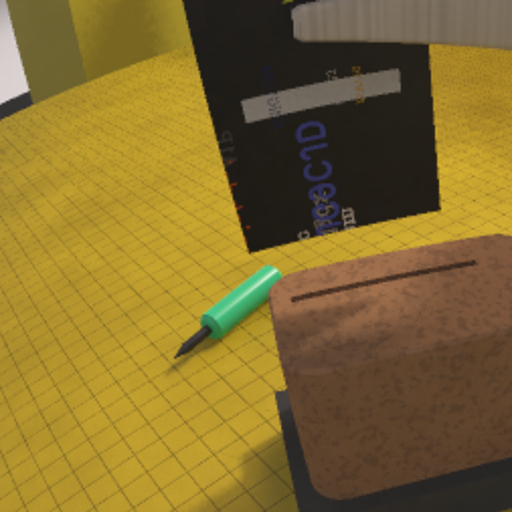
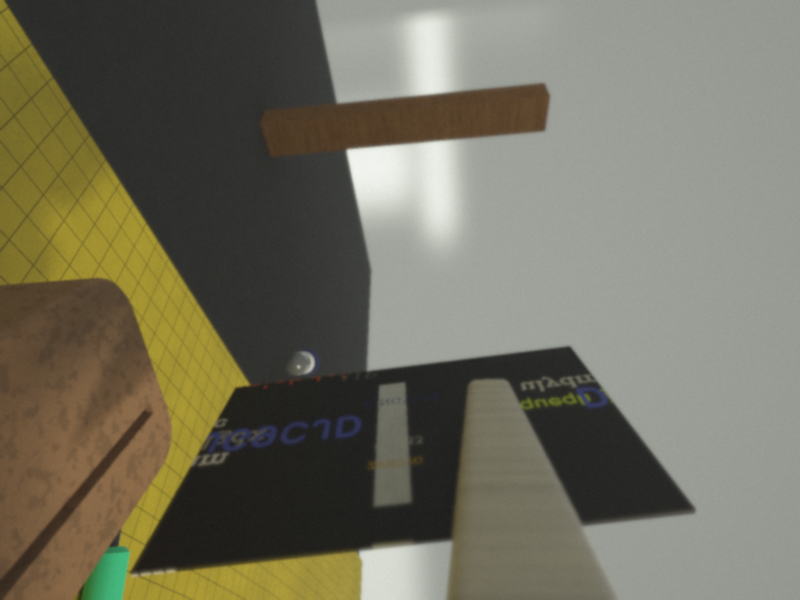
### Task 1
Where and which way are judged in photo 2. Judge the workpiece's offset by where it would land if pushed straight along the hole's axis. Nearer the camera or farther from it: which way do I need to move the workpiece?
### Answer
Nearer the camera.

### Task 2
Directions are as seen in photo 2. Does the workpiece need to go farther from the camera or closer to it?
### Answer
Closer to the camera, by 8 mm.

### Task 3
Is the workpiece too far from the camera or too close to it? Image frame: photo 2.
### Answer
Too far from the camera, by 8 mm.

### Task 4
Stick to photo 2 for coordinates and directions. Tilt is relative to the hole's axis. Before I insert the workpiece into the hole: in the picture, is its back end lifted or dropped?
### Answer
Lifted

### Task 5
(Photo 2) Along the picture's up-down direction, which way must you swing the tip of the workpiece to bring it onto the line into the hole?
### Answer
Upward

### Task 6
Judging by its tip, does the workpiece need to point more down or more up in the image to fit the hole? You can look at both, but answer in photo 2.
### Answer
up

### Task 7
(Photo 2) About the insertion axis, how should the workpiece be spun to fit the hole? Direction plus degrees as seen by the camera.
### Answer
CCW 3°

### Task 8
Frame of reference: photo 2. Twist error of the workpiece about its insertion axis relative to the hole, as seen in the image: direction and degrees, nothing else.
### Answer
clockwise 3°

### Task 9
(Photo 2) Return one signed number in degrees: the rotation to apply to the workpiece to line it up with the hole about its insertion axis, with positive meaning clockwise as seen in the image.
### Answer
-3

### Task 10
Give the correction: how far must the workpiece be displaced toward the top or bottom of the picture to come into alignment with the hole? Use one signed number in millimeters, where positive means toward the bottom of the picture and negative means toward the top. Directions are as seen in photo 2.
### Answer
+6 mm

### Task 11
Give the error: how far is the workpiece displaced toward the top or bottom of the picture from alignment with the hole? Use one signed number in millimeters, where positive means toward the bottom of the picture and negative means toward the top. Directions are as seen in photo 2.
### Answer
-6 mm

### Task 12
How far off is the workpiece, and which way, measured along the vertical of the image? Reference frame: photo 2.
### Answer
6 mm toward the top
